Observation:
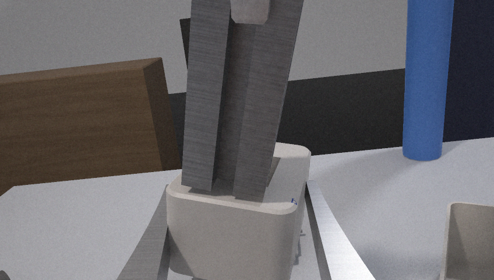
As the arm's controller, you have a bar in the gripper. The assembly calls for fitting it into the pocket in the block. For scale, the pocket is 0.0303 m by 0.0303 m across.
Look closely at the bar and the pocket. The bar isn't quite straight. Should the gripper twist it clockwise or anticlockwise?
clockwise
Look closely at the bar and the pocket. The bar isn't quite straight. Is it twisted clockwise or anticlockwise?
anticlockwise
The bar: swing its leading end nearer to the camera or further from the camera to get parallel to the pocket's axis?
Nearer
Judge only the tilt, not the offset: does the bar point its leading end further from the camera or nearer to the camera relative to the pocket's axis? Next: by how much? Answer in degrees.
10° further
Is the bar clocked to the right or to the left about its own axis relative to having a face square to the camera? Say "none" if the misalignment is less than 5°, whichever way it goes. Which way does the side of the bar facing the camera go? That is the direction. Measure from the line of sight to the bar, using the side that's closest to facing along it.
Left
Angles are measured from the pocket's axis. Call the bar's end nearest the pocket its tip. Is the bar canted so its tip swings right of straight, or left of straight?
Left
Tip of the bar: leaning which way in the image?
Left
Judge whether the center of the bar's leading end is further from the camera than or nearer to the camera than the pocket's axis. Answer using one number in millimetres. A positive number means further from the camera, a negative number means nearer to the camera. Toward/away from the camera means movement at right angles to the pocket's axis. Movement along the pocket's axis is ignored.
-13.9
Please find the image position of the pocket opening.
[240, 165]
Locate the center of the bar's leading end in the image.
[230, 170]
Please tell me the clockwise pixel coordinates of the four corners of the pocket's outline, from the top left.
[217, 148], [280, 157], [267, 187], [193, 175]
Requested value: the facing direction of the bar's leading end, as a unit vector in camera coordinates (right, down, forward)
[-0.13, 0.85, 0.51]
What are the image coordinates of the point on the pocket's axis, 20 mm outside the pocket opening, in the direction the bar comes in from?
[242, 121]
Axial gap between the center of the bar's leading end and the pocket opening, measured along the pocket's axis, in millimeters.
4.2 mm
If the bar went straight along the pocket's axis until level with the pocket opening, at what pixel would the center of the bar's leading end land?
[229, 180]
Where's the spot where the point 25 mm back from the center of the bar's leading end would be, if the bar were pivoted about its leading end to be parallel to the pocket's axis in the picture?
[232, 108]
